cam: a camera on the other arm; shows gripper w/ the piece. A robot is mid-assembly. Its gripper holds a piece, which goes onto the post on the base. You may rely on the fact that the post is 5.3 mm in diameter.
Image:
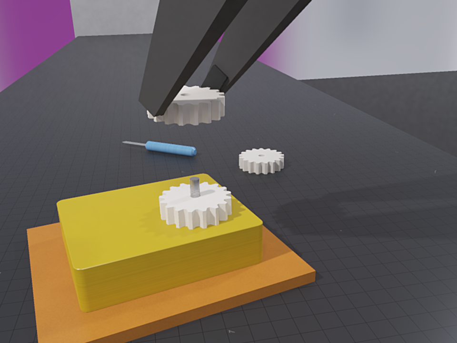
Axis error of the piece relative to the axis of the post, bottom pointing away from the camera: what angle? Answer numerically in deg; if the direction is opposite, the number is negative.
3

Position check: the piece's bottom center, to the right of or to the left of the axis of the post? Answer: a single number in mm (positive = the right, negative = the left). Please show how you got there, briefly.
Bottom at [186, 113], post at [194, 178]
Gap along the axis ≈ 35.4 mm
Pushed straight on, it lands at [189, 177]
Its miss has a component of 4.5 px to the left
Scale that way ≈ 1.85 px/mm
Offset = 4.5 / 1.85 = 2.4 mm
=> -2.4

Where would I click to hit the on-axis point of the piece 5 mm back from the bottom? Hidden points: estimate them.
[186, 104]

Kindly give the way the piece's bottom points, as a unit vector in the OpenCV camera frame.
[-0.02, 0.91, 0.40]

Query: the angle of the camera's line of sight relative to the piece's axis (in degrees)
74°

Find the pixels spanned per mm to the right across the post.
1.9

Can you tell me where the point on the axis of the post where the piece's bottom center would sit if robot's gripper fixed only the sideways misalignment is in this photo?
[191, 114]

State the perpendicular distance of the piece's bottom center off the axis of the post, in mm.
3.2 mm
